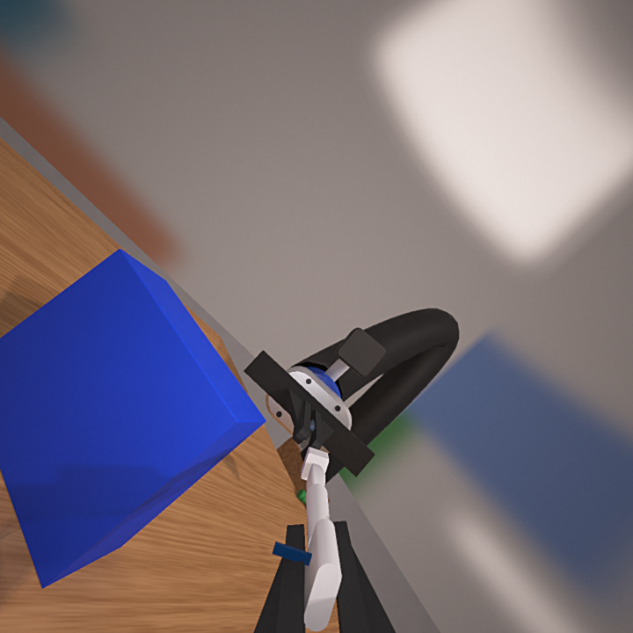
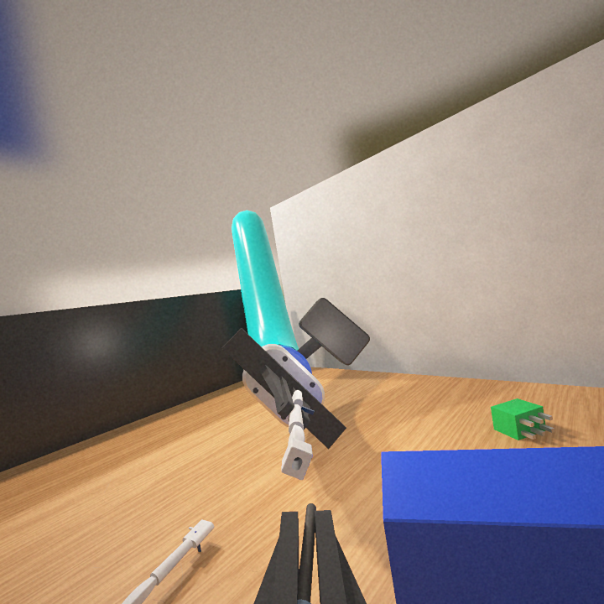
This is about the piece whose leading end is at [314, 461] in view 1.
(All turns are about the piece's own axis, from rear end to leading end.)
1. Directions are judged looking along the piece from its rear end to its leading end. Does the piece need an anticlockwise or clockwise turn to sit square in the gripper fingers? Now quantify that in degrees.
anticlockwise, 21 deg
